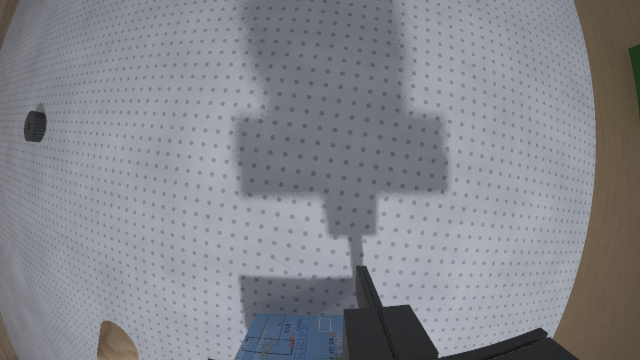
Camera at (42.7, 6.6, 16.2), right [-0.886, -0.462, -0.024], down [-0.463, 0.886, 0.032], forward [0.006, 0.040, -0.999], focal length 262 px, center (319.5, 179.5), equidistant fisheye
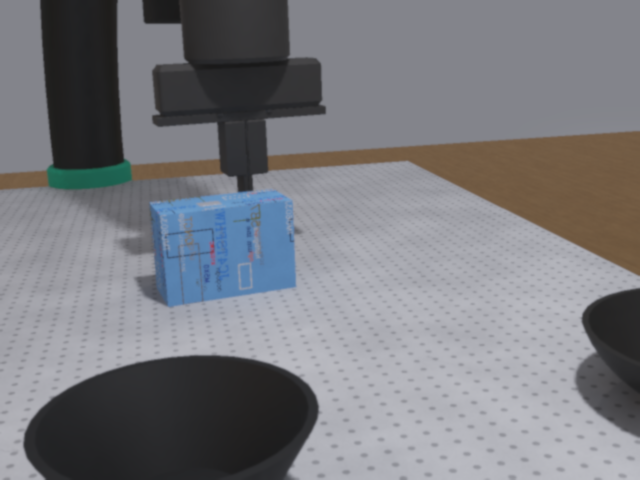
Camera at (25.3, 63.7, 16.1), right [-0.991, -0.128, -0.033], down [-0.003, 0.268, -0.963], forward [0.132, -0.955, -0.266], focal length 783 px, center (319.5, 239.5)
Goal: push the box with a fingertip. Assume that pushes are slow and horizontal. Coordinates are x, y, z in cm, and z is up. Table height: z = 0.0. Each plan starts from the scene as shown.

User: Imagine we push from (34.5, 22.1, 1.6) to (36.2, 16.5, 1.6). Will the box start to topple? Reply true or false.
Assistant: false

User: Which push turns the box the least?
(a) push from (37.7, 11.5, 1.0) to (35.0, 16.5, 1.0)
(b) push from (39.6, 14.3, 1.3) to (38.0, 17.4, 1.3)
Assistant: (b)

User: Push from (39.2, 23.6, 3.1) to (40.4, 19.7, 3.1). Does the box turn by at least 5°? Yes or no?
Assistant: Yes

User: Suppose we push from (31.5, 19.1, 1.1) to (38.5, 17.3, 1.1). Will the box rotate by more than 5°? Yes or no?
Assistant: Yes

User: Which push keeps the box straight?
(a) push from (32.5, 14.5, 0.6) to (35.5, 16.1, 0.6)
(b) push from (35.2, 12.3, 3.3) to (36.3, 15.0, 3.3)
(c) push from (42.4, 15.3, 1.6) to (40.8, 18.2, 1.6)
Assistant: (a)

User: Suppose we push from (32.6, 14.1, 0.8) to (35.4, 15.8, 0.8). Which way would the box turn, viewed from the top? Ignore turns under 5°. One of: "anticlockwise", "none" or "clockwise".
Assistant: none

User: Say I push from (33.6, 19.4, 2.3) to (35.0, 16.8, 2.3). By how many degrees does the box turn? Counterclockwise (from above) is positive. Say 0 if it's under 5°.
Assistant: 21

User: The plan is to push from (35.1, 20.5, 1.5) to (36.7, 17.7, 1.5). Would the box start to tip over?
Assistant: No.
